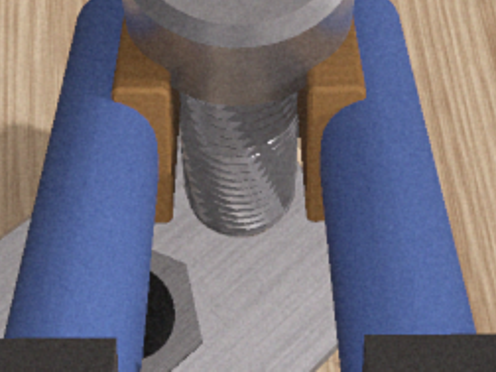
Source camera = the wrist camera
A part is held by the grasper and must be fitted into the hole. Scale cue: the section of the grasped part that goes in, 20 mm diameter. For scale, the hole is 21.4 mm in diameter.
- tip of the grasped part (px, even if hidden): (239, 186)
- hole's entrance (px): (128, 311)
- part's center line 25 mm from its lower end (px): (239, 127)
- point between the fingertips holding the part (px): (238, 36)
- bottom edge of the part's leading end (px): (239, 235)
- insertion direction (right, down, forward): [-0.31, 0.57, 0.76]
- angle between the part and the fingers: 59°
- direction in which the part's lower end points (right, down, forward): [0.00, 0.56, 0.83]
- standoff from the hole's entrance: 0.0686 m
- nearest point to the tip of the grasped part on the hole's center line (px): (222, 182)
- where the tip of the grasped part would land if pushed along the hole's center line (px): (142, 313)
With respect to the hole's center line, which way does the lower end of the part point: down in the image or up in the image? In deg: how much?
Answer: 3° up
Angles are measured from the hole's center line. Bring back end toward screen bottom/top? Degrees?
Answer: Toward screen top, 3°
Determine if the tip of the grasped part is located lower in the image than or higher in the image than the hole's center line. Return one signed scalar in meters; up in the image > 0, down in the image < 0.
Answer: -0.0002
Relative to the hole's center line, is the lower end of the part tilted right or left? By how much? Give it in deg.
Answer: 18° right
